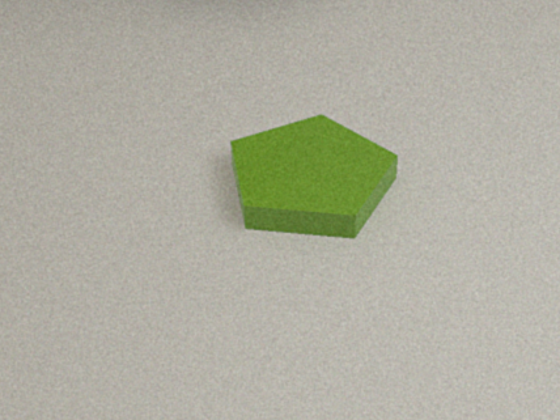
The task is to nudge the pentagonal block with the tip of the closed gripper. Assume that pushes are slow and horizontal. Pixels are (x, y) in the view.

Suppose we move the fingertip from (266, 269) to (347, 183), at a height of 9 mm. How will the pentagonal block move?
It slides, and turns counterclockwise by about 30° (seen from above).
